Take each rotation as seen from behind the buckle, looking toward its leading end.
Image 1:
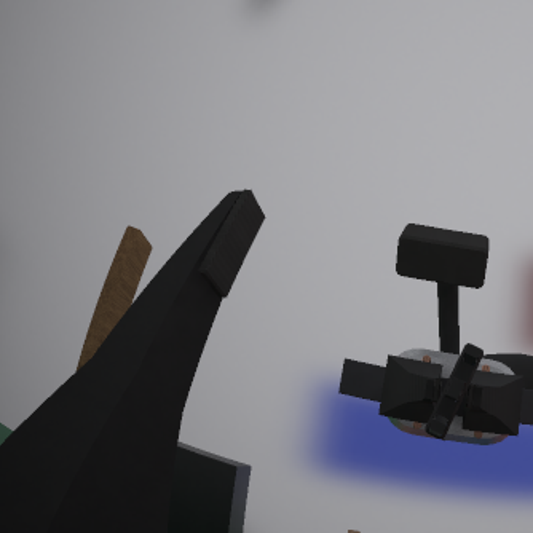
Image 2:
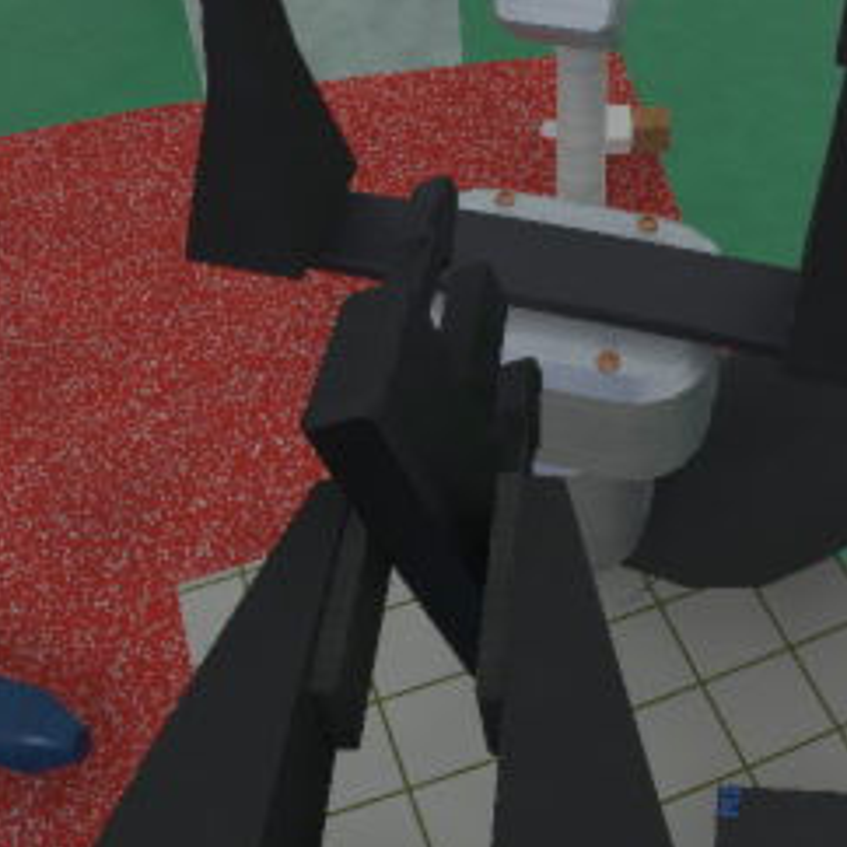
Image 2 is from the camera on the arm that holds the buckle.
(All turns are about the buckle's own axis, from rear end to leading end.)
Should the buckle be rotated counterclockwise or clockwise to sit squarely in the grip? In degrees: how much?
17° clockwise

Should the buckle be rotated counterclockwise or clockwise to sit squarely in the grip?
Clockwise
